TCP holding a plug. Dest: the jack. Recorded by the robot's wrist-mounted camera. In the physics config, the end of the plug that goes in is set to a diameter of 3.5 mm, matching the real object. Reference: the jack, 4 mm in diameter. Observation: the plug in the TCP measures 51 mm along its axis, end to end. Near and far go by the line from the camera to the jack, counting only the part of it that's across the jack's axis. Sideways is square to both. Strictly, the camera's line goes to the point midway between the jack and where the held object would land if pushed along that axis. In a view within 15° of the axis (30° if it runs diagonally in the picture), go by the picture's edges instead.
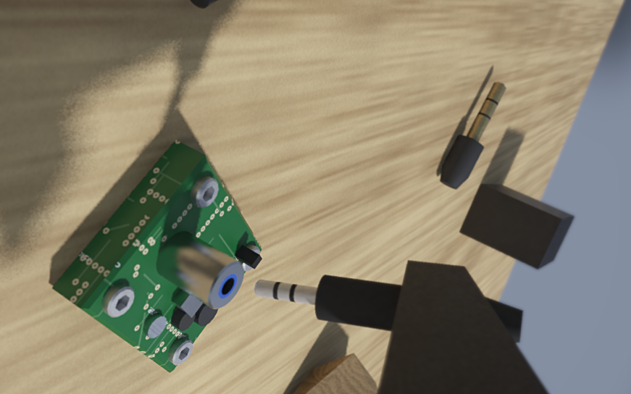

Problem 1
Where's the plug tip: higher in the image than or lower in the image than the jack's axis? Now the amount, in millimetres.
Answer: 2.8 mm higher
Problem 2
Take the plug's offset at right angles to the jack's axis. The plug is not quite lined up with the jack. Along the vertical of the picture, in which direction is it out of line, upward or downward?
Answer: Upward
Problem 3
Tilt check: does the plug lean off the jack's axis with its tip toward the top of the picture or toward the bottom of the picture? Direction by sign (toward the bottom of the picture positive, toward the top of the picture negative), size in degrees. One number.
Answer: 20
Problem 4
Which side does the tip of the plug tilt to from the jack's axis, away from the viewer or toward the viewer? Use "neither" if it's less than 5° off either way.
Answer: neither
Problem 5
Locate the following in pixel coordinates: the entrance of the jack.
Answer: (227, 286)
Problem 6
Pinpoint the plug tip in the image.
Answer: (256, 287)
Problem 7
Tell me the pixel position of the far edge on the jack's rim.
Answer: (231, 288)
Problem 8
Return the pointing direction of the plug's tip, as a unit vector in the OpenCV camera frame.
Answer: [-0.94, -0.10, 0.31]
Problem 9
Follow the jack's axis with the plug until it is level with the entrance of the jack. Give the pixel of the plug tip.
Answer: (234, 274)
